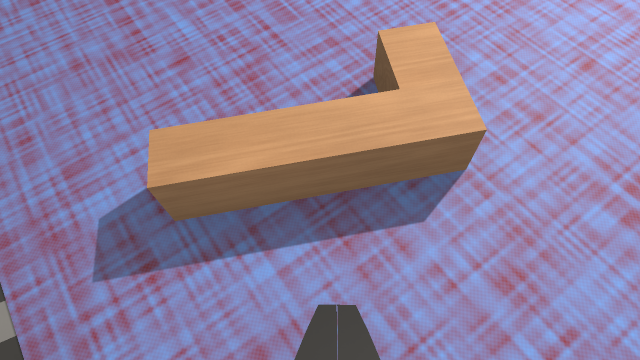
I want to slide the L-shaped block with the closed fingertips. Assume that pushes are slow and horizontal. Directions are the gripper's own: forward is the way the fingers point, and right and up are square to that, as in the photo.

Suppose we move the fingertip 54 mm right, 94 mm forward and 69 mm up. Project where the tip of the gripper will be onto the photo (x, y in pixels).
(440, 83)

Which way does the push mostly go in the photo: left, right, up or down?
up

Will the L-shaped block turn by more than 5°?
Yes

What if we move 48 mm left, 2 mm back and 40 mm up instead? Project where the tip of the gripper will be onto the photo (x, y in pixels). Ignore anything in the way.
(193, 230)
